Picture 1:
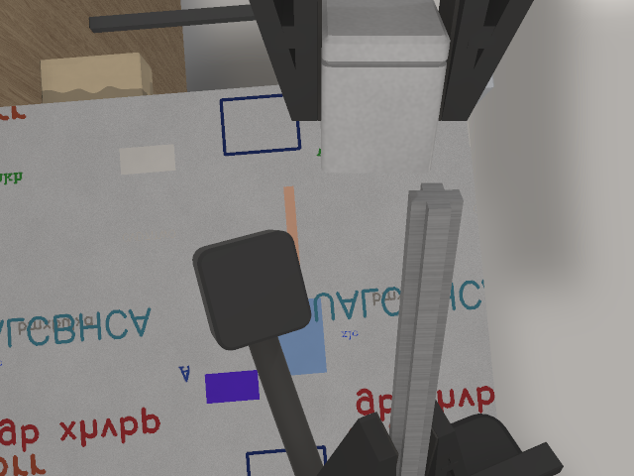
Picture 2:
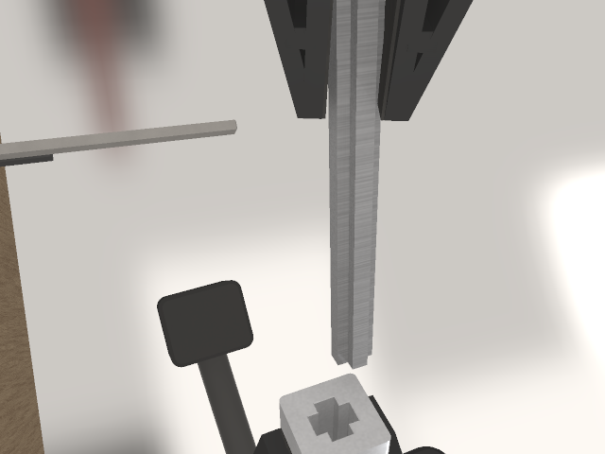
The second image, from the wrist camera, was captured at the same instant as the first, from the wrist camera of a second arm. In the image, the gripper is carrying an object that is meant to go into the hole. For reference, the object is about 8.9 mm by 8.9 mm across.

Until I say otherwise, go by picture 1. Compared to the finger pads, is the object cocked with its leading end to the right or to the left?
right

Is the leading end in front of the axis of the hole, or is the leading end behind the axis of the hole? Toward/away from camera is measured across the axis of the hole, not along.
in front

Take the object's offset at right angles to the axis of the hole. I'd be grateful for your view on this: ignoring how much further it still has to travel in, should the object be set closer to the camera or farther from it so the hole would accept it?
farther

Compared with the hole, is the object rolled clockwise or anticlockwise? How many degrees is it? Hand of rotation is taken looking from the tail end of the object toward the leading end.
clockwise, 1°

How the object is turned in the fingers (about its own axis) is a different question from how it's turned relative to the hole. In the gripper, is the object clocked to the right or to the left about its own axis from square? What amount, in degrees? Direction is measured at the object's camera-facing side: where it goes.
left, 21°

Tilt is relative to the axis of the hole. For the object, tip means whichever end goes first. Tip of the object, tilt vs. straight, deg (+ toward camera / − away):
-6°

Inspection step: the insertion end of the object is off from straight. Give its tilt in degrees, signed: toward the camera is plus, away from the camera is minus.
-6°

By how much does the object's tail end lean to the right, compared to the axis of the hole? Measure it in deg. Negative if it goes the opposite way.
2

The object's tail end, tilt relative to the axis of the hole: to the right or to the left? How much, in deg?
right, 2°

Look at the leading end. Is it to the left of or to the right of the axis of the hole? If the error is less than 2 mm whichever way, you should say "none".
right
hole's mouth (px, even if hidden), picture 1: (372, 143)
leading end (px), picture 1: (435, 195)
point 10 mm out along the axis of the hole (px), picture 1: (369, 186)
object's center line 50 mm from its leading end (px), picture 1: (414, 391)
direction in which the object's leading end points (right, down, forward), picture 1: [-0.02, -0.82, -0.57]
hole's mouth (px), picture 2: (333, 417)
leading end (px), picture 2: (351, 354)
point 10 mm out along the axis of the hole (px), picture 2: (334, 389)
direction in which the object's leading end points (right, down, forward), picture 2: [0.03, 0.86, 0.51]
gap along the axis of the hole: 3 mm
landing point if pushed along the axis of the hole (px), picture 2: (351, 362)
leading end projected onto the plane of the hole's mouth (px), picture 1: (437, 181)

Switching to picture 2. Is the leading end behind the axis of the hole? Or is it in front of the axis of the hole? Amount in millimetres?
behind, 16 mm

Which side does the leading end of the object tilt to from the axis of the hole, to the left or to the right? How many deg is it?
right, 2°
